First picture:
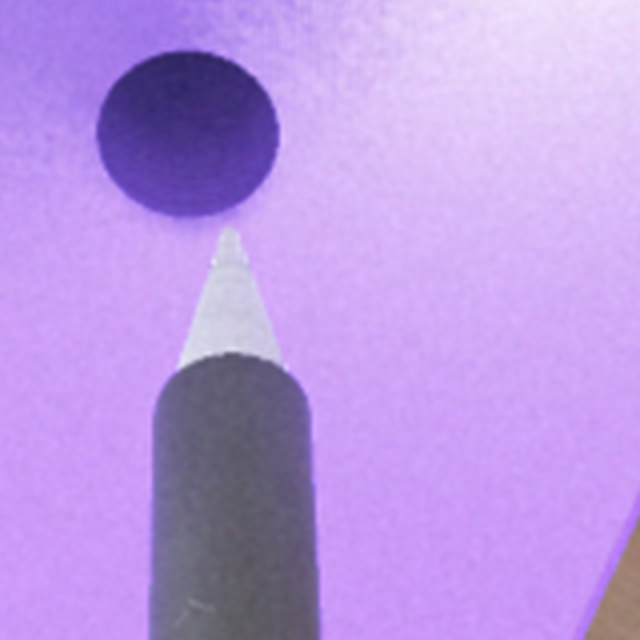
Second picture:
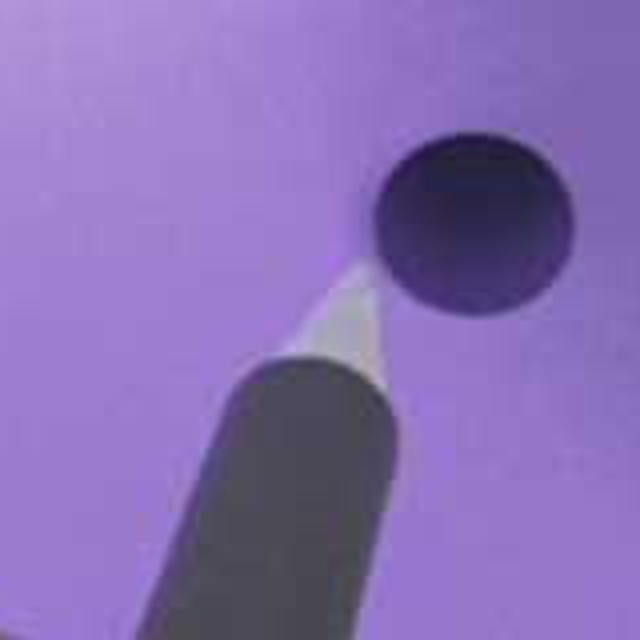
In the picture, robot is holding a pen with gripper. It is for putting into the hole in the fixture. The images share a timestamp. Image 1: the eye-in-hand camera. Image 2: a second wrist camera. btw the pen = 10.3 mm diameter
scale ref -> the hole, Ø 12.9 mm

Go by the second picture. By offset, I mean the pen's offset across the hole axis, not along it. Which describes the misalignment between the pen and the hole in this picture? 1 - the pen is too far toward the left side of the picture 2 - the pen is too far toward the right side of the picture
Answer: 1
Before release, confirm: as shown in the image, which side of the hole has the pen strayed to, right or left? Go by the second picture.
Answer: Left
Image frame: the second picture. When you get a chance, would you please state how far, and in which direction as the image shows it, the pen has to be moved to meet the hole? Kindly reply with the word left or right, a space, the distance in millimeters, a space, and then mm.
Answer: right 7 mm
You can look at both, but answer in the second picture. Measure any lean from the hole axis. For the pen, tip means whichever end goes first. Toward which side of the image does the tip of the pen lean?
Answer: Right
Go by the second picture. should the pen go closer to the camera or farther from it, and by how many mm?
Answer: closer to the camera, 3 mm
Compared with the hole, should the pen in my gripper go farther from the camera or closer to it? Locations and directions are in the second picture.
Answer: It should go closer to the camera.
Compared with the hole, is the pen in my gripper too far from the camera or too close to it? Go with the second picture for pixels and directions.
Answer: It's too far from the camera.
